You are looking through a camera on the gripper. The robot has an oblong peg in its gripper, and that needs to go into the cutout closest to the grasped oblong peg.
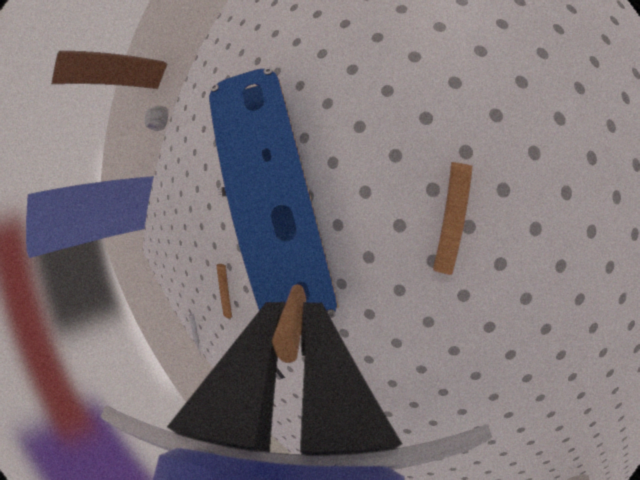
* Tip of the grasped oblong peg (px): [298, 294]
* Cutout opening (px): [302, 291]
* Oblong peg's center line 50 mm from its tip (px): [288, 335]
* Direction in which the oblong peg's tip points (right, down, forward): [0.00, -0.09, 1.00]
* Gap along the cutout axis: 10.4 mm
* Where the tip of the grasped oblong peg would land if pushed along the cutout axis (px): [299, 289]
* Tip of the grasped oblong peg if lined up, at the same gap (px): [302, 296]
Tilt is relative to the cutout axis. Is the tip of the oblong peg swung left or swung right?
It's swung right.
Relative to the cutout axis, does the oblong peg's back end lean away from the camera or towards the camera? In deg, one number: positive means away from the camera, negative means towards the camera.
1
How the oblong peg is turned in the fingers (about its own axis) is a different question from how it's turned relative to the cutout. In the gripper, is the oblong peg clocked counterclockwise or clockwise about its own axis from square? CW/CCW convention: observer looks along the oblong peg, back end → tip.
Counterclockwise
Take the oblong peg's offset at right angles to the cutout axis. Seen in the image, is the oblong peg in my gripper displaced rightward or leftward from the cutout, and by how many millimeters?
Leftward, 2.0 mm
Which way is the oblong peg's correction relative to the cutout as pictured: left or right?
Right
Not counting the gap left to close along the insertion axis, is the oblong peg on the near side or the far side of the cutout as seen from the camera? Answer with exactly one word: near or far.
near
